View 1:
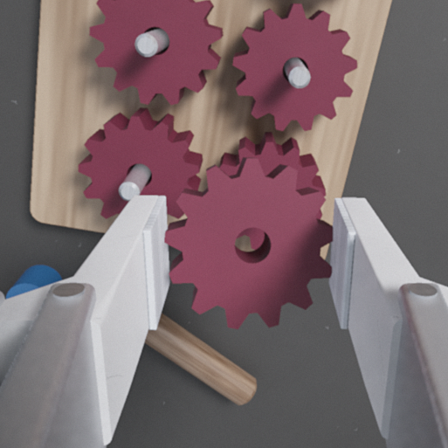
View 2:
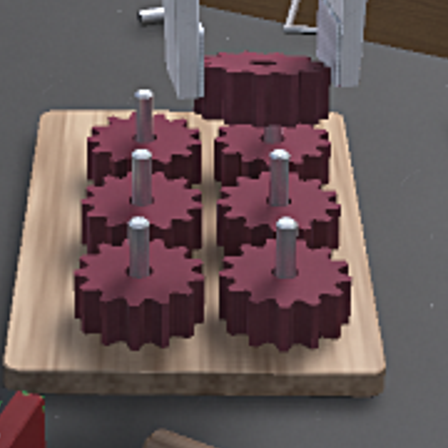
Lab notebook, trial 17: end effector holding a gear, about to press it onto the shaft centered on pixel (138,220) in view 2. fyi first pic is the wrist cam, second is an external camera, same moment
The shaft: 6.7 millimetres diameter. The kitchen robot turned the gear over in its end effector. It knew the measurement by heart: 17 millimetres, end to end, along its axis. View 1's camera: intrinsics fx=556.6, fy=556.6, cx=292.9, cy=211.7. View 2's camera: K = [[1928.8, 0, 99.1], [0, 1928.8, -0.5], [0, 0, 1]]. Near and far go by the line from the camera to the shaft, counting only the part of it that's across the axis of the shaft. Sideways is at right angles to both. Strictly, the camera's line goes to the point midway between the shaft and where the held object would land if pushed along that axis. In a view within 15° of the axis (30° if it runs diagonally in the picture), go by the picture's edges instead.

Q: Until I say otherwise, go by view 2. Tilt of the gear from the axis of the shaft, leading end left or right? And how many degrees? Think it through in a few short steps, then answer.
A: Leading end at [260, 114]
10 mm back along its center line: [262, 83]
If it were straight, that would be at [261, 85]
The difference has a component of 0.9 px right
At about 3.18 px/mm, that's 0.9 / 3.18 = 0.3 mm
Its rear end leans asin(0.3 / 10) = 2° that way, so its leading end points left
=> left, 2°

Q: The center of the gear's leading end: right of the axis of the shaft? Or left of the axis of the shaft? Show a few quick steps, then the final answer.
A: Leading end at [260, 114], shaft at [138, 220]
Gap along the axis ≈ 34.8 mm
Pushed straight on, it lands at [259, 210]
Its miss has a component of 120.1 px right
Scale that way ≈ 3.11 px/mm
Offset = 120.1 / 3.11 = 38.6 mm
=> right

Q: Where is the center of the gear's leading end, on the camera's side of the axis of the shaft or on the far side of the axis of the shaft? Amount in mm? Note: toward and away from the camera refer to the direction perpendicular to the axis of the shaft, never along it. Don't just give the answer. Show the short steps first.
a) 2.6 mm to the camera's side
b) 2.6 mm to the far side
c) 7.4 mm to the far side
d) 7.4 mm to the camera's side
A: View 2: leading end at [260, 114], shaft at [138, 220]
View 1: leading end at [248, 235], shaft at [128, 192]
Let g be the gap along the axis, d the offset away from view 2's camera, and s the offset to the right in view 2
s ≈ 38.7 mm
In view 2 it looks 33.2 mm out along the axis: 0.87 g + 0.49 d - 0.02 s = 33.2
In view 1 it looks -6.6 mm out along the axis: 0.38 g - 0.85 d - 0.35 s = -6.6
Solving: g = 34.9 mm, d = 7.4 mm
=> c

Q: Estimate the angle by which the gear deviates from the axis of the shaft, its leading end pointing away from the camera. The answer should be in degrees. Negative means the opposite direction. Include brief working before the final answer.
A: If it were straight, the gear would be seen about 64° from end-on
It's seen about 79° from end-on
Its rear end leans 79 - 64 = 15° away from the camera, so its leading end points towards the camera
=> -15
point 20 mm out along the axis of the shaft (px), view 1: [114, 214]
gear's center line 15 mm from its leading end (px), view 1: [252, 244]
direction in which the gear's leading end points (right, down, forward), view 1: [-0.15, -0.11, 0.98]
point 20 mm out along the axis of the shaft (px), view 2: [138, 165]
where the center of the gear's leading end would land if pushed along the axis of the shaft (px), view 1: [249, 193]
